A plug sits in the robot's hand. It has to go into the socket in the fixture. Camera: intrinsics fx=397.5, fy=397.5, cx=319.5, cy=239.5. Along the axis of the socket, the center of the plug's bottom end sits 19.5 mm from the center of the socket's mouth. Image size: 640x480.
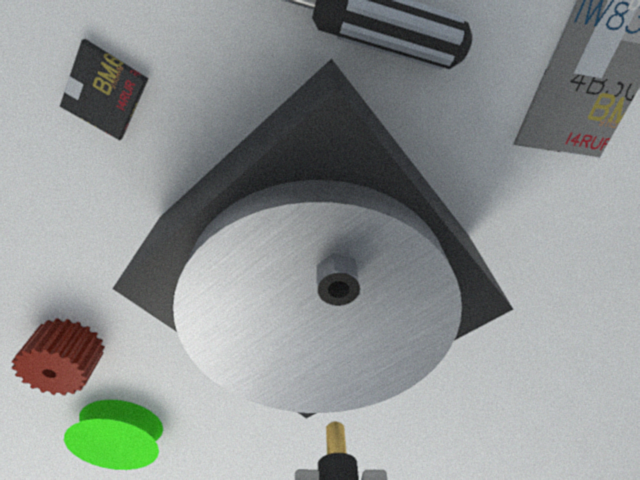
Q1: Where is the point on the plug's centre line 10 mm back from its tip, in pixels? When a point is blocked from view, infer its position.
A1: (337, 459)
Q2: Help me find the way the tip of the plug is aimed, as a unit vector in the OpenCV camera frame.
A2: [-0.02, -0.54, 0.84]
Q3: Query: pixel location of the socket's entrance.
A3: (338, 289)
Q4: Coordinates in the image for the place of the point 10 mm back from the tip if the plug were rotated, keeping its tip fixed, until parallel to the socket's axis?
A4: (336, 459)
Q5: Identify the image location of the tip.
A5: (335, 425)
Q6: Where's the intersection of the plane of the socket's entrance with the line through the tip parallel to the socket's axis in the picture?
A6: (332, 369)
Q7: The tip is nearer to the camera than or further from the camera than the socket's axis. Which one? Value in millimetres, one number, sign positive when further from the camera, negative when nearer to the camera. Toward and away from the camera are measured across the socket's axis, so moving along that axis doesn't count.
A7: 34
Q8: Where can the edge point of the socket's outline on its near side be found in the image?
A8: (338, 281)
